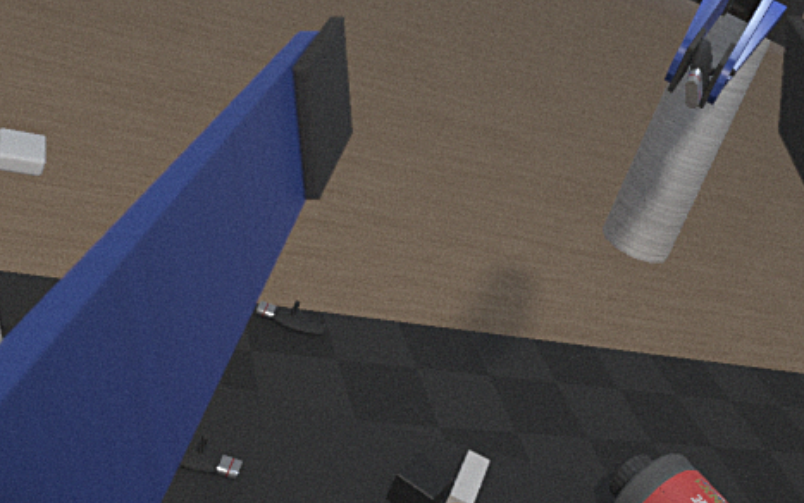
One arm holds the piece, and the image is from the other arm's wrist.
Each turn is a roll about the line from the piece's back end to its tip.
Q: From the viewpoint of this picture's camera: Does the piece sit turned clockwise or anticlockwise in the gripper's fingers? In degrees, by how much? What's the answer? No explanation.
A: 26° anticlockwise
